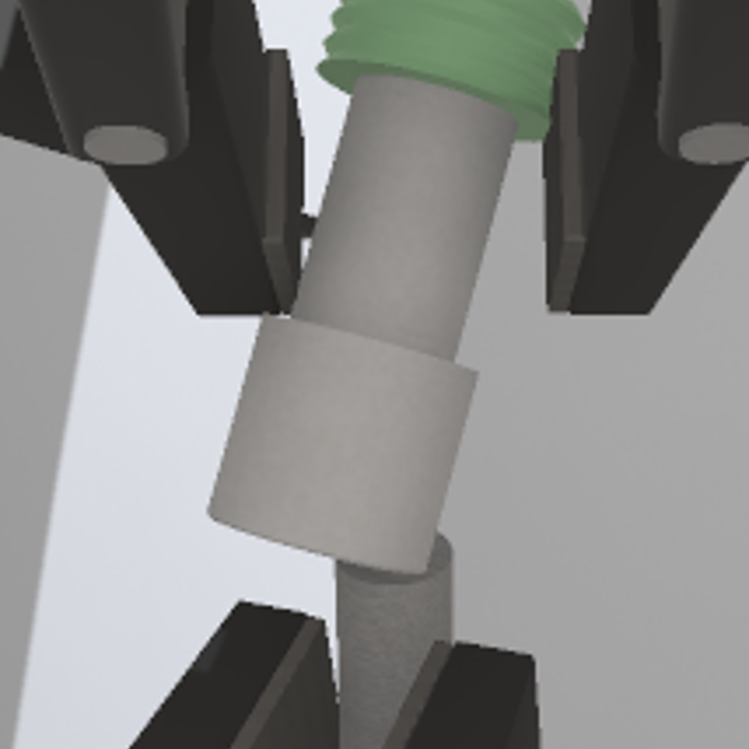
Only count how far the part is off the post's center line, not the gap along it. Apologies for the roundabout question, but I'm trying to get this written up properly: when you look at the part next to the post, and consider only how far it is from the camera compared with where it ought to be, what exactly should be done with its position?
Move it farther from the camera

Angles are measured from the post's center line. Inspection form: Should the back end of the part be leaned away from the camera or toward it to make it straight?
The back end should be leaned 27° toward the camera.

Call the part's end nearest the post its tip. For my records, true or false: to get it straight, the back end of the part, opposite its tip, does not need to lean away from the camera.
True

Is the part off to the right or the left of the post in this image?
The left

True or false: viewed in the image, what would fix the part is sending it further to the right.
True

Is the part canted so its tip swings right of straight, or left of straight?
Left
